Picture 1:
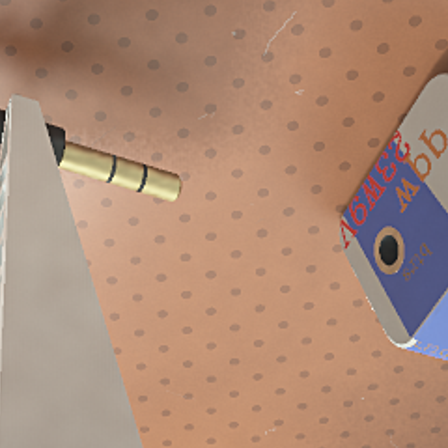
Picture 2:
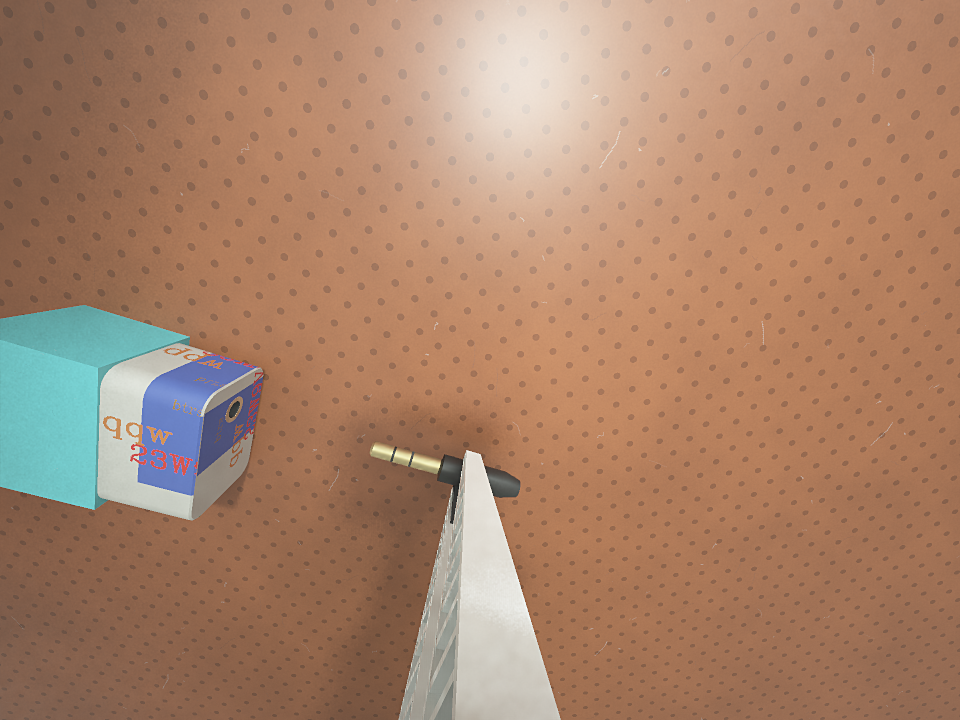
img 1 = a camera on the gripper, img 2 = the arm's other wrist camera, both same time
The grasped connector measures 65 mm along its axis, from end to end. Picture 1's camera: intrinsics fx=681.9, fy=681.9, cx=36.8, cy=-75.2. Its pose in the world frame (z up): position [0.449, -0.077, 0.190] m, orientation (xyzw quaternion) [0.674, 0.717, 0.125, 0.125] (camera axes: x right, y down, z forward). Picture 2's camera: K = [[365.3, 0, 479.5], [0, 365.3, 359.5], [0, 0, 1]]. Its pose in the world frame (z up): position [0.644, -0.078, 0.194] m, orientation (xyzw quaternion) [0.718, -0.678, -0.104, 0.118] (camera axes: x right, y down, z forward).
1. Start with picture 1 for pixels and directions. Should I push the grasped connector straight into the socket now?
Yes. It's lined up and straight, so slide it straight in.
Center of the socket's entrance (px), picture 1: (388, 250)
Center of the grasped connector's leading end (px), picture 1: (177, 188)
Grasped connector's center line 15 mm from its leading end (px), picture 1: (117, 170)
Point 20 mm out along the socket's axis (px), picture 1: (314, 228)
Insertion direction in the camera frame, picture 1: [0.95, 0.31, 0.10]
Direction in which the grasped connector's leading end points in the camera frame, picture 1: [0.95, 0.31, 0.09]
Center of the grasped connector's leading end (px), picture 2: (371, 448)
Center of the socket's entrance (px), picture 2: (234, 409)
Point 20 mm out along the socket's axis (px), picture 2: (285, 424)
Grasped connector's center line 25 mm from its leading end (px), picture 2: (429, 464)
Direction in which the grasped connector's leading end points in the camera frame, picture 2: [-0.95, -0.30, -0.12]
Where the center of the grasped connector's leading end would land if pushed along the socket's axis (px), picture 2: (234, 408)
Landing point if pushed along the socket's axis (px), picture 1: (388, 250)
